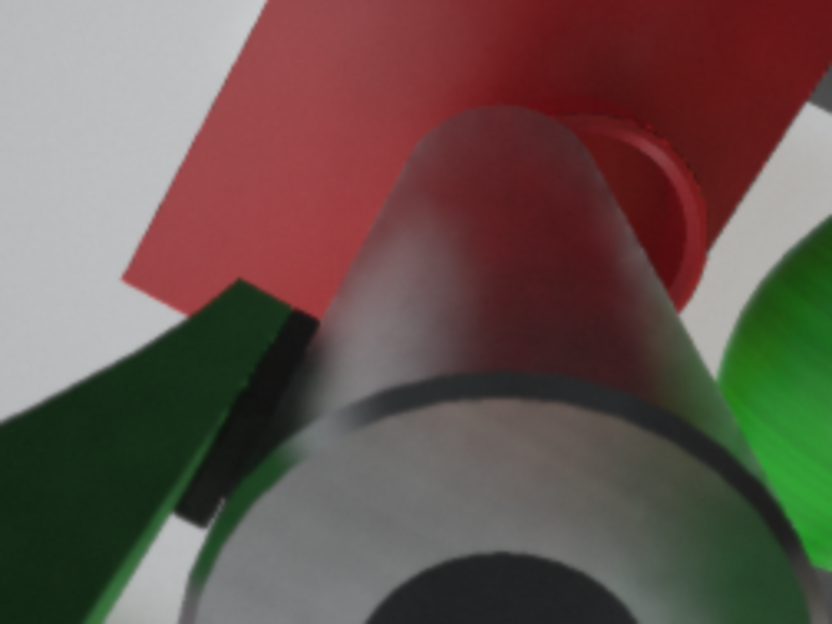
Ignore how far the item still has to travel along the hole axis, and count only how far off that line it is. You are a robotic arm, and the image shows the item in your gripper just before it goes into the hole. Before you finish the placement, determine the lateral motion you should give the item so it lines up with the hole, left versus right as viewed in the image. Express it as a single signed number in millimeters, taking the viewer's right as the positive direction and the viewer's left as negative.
+15 mm

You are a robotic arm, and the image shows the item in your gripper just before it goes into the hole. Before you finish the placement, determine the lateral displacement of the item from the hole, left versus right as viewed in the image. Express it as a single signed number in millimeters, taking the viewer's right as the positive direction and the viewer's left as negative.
-15 mm

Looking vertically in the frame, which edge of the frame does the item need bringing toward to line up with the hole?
The bottom edge

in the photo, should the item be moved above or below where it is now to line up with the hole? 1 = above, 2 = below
2
